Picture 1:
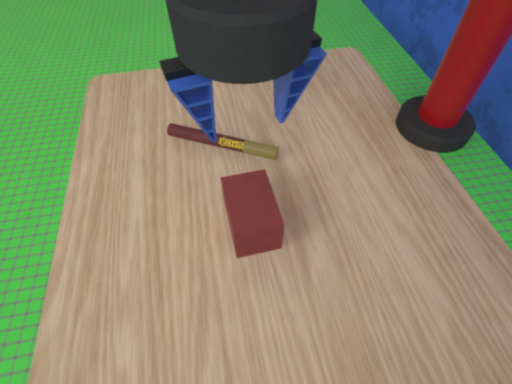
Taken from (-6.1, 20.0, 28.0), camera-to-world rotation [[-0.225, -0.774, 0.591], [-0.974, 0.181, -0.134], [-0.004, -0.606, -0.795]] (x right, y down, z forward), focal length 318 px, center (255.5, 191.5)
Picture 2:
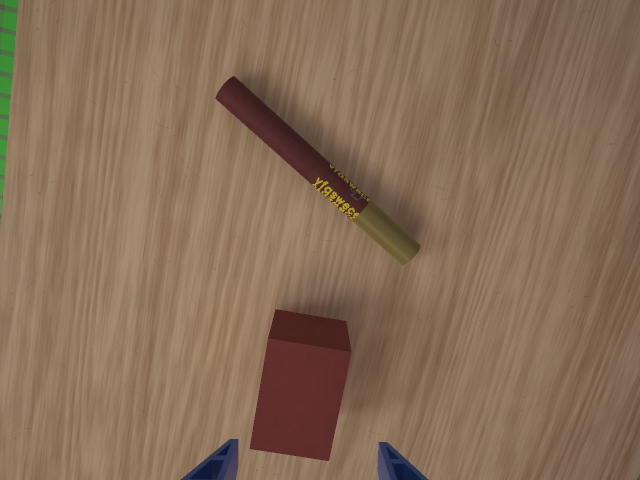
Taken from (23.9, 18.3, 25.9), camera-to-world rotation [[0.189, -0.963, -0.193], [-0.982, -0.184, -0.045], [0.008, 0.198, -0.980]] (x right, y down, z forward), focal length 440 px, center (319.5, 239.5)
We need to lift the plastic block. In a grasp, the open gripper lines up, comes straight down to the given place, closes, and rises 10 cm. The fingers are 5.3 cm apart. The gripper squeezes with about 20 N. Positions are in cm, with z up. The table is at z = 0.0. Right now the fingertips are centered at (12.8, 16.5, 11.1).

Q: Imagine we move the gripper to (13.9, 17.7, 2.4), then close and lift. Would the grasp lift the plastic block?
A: No.

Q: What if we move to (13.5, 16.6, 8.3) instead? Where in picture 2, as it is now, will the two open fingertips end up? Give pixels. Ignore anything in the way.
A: (250, 395) and (370, 398)

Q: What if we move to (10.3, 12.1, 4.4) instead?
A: (333, 421) and (429, 423)
